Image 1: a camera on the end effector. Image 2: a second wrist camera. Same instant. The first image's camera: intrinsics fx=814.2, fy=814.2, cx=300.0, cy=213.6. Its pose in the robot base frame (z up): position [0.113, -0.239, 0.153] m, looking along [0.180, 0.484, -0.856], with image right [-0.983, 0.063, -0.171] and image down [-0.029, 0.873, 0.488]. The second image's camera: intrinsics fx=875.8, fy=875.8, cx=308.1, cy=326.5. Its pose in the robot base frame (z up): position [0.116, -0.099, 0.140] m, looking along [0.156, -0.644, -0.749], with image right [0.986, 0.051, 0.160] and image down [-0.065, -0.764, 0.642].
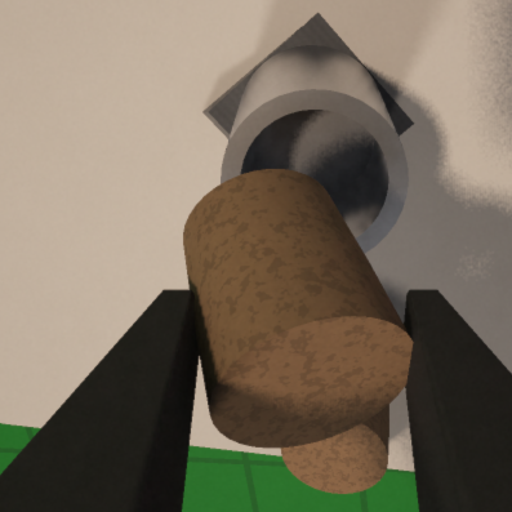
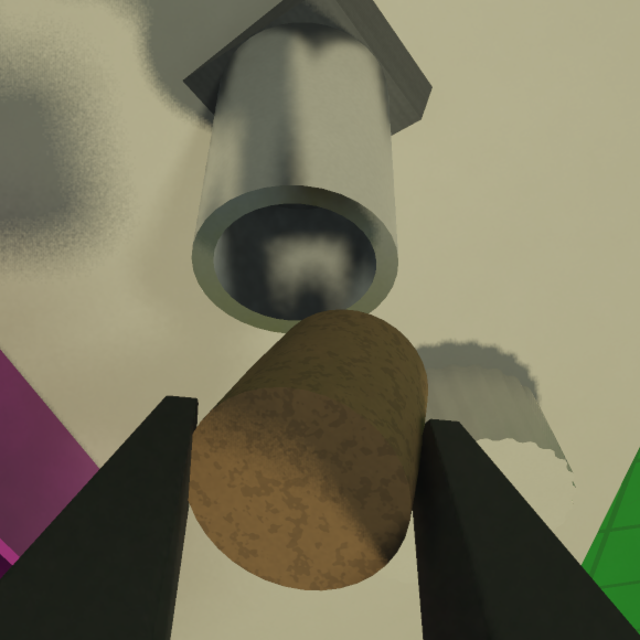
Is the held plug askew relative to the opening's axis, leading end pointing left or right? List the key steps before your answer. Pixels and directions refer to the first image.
Leading end at [259, 228]
20 mm back along its center line: [297, 337]
If it were straight, that would be at [251, 290]
The difference has a component of 47.8 px right
At about 8.16 px/mm, that's 47.8 / 8.16 = 5.9 mm
Its tail end leans asin(5.9 / 20) = 17° that way, so its leading end points left
Answer: left
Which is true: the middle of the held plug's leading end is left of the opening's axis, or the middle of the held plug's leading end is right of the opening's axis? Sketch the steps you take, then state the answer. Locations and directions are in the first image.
Leading end at [259, 228], opening at [314, 182]
Gap along the axis ≈ 21.6 mm
Pushed straight in, it lands at [265, 180]
Its miss has a component of 48.9 px left
Scale that way ≈ 5.98 px/mm
Offset = 48.9 / 5.98 = 8.2 mm
Answer: left
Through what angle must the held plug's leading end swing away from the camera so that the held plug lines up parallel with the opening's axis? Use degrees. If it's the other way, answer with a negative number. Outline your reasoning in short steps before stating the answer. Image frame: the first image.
Leading end at [259, 228]
20 mm back along its center line: [297, 337]
If it were straight, that would be at [251, 290]
The difference has a component of 54.8 px away from the camera
At about 7.27 px/mm, that's 54.8 / 7.27 = 7.5 mm
Its tail end leans asin(7.5 / 20) = 22° that way, so its leading end points towards the camera
Answer: 22
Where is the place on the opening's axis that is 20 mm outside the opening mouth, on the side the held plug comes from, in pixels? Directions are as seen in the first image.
[316, 226]
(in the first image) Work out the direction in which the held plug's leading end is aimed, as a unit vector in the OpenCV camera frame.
[-0.28, -0.68, 0.68]
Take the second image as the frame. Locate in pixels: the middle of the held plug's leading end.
[348, 384]
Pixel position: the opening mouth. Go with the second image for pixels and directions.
[294, 266]
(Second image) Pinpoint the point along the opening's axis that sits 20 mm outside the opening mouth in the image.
[289, 368]
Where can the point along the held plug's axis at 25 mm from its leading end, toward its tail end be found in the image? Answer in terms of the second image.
[300, 480]
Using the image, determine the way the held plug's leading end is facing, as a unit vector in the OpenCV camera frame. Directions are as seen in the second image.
[0.25, -0.37, 0.89]
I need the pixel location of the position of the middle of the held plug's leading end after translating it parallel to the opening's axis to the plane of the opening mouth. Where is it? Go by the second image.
[347, 272]
